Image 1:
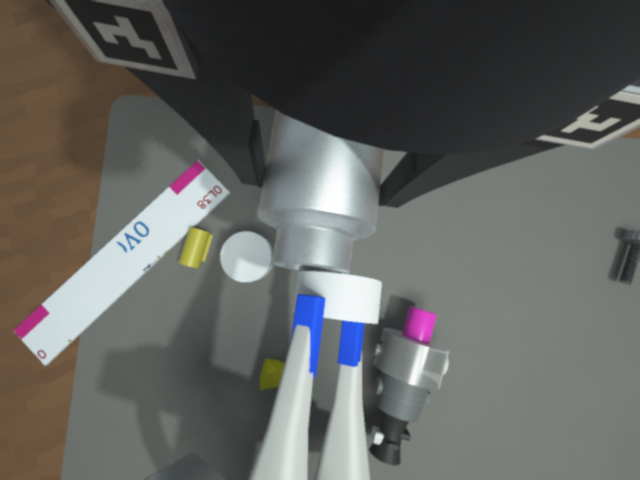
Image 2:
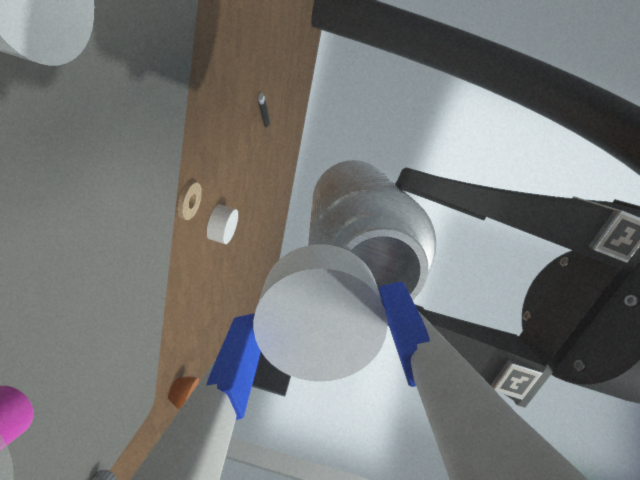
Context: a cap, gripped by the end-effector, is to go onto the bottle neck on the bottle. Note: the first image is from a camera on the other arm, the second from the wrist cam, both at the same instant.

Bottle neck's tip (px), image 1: (310, 269)

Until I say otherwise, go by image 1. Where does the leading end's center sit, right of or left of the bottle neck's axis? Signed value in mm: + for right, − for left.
+13

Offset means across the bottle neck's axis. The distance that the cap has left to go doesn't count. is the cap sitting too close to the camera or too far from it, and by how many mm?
too far from the camera, 17 mm

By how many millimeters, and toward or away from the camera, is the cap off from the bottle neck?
17 mm away from the camera.
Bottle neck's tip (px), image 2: (380, 273)
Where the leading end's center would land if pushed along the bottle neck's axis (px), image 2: (320, 296)
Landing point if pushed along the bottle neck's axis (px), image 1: (339, 276)
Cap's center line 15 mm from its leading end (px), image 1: (335, 310)
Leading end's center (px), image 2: (320, 296)
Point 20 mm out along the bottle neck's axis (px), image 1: (303, 318)
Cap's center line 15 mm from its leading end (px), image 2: (320, 322)
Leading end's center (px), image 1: (339, 277)
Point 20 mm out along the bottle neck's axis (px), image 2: (393, 306)
